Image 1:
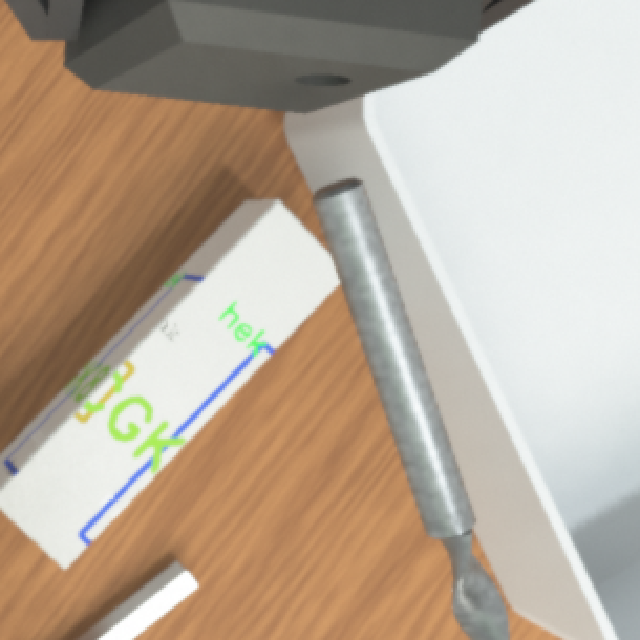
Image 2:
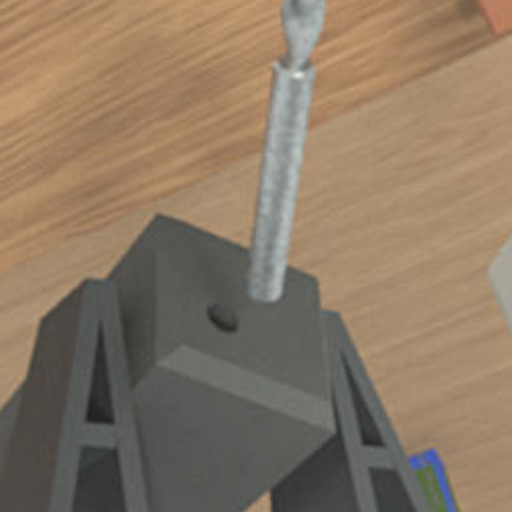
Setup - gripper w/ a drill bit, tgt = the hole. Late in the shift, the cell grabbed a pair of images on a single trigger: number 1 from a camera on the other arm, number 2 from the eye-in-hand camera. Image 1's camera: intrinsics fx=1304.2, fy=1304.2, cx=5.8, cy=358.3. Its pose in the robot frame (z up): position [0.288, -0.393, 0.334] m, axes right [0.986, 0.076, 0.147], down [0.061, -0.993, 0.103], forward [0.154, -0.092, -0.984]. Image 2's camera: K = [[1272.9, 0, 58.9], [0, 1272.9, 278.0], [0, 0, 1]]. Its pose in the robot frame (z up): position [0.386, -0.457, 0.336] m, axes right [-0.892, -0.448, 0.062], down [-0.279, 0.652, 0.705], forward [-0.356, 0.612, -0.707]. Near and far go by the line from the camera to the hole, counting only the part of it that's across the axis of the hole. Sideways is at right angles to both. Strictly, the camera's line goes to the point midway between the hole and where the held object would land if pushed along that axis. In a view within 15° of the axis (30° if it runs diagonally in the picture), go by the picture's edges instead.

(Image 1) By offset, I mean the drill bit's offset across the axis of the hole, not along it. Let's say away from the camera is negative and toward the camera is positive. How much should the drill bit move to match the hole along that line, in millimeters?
-2 mm

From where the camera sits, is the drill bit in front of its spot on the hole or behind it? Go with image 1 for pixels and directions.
in front

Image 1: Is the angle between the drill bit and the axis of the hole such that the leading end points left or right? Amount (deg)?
22° left

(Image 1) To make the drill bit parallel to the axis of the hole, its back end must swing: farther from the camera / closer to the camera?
Closer

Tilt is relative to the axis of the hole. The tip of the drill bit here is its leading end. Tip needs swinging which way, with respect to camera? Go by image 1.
Away from the camera.
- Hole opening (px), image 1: (322, 80)
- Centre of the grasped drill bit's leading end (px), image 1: (335, 185)
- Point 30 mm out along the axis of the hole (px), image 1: (293, 509)
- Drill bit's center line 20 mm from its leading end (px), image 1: (424, 449)
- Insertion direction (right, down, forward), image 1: [0.06, -1.00, -0.02]
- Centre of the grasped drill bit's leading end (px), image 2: (262, 291)
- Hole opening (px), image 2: (223, 317)
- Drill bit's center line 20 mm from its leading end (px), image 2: (286, 125)
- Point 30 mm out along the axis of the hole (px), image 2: (404, 123)
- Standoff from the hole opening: 0.008 m
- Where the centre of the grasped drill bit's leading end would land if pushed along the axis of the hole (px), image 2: (222, 335)
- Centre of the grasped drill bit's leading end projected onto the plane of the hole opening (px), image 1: (343, 74)
